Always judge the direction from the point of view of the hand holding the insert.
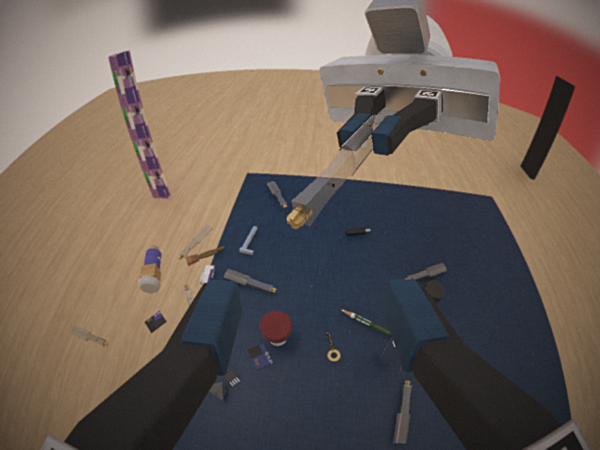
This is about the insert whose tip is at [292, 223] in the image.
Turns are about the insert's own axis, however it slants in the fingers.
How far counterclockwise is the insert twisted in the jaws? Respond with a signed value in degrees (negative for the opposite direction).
4.6
